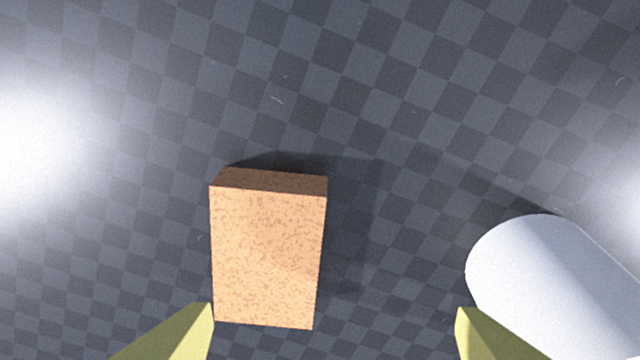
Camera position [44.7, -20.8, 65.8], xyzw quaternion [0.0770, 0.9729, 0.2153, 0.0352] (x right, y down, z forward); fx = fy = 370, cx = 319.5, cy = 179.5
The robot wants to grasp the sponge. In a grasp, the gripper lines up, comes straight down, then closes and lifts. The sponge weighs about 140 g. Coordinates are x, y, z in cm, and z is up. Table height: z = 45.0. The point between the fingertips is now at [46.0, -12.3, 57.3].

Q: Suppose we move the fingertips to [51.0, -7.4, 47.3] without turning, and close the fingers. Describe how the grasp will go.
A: It's held firmly, and lifts cleanly.
